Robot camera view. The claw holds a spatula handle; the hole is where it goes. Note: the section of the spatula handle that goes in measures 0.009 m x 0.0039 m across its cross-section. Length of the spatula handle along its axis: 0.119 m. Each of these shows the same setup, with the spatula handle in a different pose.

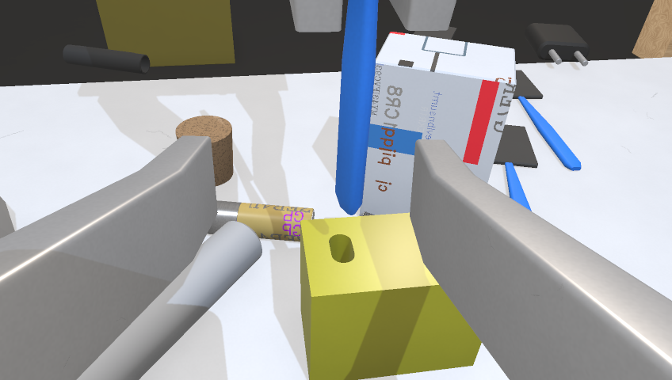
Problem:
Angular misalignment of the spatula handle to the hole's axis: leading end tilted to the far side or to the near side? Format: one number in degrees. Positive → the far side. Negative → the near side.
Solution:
0
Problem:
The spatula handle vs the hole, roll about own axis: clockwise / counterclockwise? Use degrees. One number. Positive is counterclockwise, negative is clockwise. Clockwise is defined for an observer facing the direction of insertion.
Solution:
26
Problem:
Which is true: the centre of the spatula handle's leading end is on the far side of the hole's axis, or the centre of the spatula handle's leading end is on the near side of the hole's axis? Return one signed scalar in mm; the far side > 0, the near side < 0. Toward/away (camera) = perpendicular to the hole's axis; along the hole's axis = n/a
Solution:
-6
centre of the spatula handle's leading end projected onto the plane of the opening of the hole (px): (343, 262)

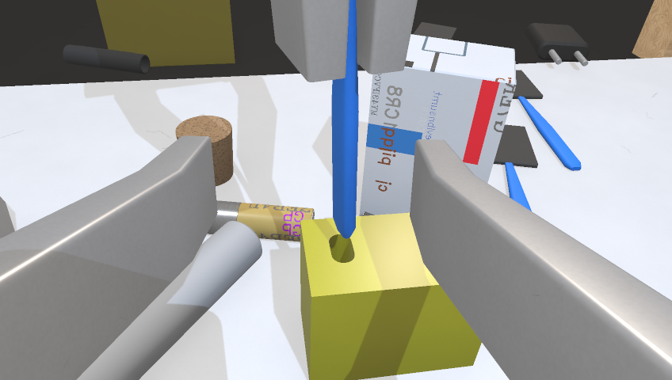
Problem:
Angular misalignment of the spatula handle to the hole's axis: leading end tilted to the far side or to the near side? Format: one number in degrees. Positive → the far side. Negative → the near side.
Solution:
0
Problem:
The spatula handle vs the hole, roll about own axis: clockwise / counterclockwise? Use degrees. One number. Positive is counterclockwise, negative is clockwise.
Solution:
19
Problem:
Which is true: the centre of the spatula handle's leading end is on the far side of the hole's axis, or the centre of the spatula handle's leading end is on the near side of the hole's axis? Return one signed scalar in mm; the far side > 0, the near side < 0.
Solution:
-1
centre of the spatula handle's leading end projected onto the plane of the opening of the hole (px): (342, 251)

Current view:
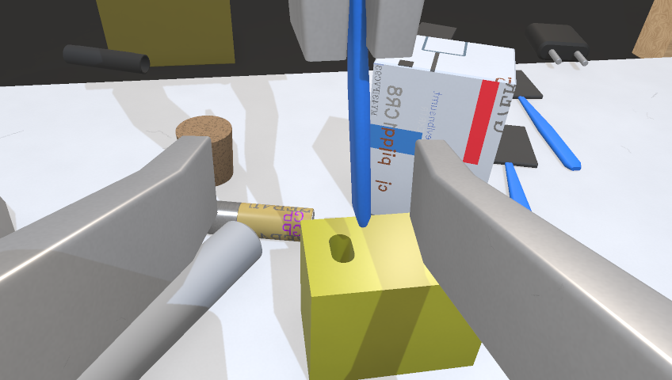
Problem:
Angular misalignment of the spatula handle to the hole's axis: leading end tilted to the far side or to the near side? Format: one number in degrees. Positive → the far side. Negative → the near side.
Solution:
0
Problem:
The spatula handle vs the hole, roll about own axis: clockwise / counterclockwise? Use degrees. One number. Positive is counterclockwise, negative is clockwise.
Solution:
3
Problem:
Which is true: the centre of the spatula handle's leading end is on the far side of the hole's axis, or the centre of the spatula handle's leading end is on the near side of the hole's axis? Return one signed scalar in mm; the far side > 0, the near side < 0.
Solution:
-1
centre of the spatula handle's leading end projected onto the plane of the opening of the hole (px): (358, 251)

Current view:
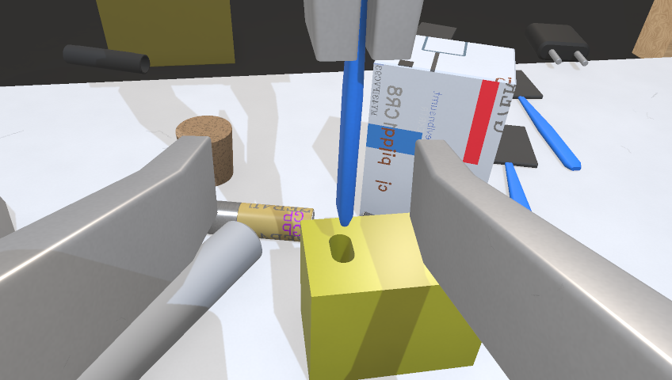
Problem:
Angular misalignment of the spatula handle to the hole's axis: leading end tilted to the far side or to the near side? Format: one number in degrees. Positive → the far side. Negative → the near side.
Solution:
0
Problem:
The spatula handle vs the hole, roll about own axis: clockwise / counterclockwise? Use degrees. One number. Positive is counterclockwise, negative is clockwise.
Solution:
0
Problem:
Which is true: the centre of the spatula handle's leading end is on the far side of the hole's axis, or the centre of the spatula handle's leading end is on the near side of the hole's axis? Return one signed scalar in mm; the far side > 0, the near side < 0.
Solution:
0
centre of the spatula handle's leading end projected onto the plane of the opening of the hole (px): (341, 248)

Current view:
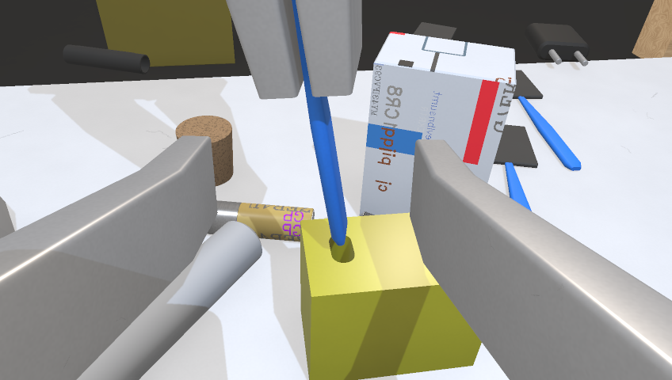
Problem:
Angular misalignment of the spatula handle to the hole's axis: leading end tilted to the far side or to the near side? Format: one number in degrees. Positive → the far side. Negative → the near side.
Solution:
3
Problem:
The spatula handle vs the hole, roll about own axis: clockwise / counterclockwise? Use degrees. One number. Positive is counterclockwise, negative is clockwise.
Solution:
-16
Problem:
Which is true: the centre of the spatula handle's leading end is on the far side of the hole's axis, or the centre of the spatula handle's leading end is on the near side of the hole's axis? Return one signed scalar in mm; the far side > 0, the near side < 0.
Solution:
-2
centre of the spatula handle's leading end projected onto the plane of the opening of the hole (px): (340, 252)
